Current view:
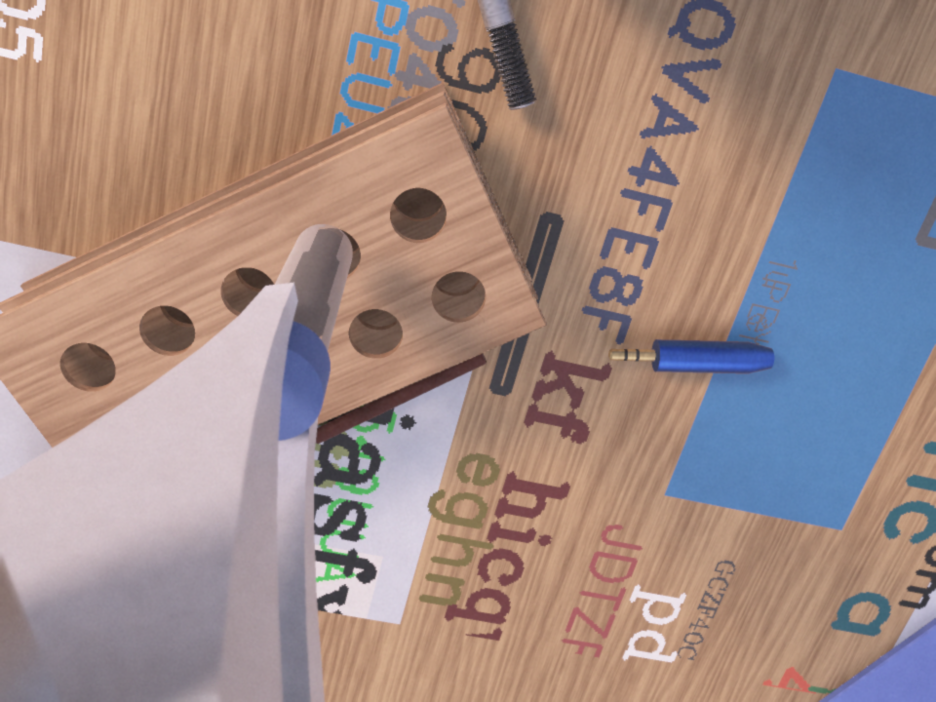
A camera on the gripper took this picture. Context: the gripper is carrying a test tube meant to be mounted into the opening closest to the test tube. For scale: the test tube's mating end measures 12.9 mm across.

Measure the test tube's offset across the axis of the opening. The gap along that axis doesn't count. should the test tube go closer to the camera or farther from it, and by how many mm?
farther from the camera, 5 mm

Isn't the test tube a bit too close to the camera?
Yes

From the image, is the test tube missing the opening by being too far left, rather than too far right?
Yes

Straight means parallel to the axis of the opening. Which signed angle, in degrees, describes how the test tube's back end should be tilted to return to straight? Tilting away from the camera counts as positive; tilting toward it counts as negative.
+2°

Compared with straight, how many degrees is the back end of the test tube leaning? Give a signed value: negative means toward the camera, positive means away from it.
-2°
